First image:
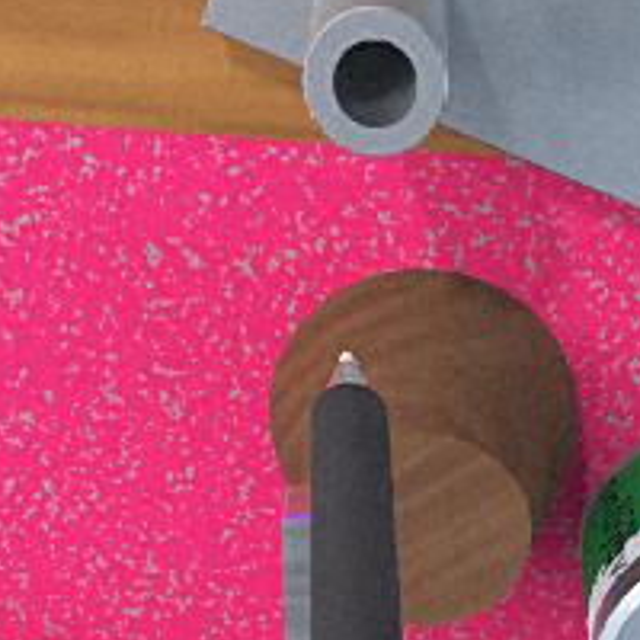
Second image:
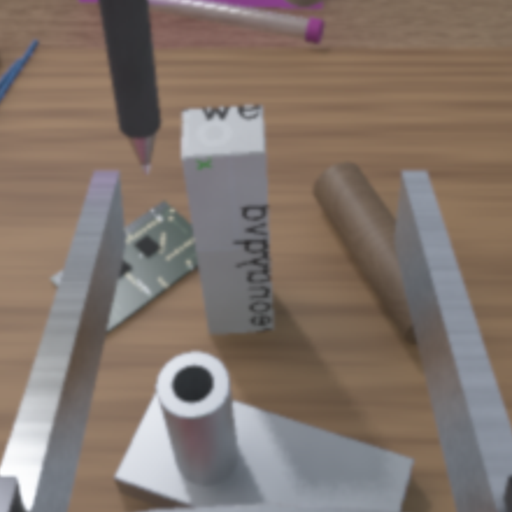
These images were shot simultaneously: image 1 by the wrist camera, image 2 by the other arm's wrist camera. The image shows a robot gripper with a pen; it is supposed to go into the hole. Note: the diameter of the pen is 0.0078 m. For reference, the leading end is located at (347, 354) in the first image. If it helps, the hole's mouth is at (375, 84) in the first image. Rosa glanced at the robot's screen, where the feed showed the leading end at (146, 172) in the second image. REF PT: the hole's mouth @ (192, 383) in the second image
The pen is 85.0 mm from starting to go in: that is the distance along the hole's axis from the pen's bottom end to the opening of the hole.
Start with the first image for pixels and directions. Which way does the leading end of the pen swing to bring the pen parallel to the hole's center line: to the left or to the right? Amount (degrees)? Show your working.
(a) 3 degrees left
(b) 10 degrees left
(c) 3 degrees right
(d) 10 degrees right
Leading end at (347, 354)
30 mm back along its center line: (352, 504)
If it were straight, that would be at (335, 498)
The difference has a component of 16.8 px to the right
At about 10.87 px/mm, that's 16.8 / 10.87 = 1.5 mm
Its back end leans asin(1.5 / 30) = 3° that way, so its leading end points to the left
=> c
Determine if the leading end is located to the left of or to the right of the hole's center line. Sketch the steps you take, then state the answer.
Leading end at (347, 354), hole at (375, 84)
Gap along the axis ≈ 85.0 mm
Pushed straight in, it lands at (368, 82)
Its miss has a component of 6.9 px to the left
Scale that way ≈ 7.3 px/mm
Offset = 6.9 / 7.3 = 0.9 mm
=> Left
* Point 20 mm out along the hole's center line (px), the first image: (371, 136)
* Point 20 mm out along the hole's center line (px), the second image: (185, 345)
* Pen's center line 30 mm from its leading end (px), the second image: (130, 56)
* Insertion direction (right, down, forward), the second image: [0.04, 0.64, 0.77]
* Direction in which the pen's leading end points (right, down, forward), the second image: [-0.01, 0.62, 0.78]
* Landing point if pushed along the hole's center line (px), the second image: (189, 382)
